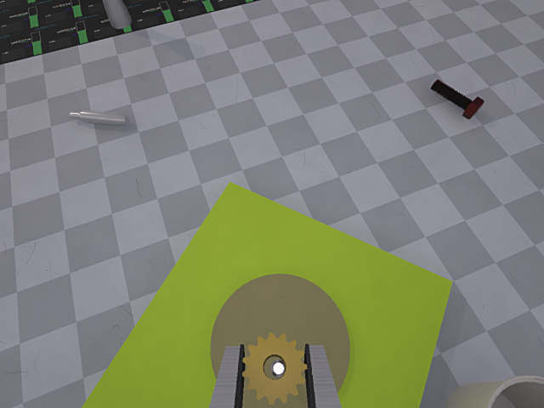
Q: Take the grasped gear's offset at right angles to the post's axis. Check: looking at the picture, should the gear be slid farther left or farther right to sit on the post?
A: Farther right
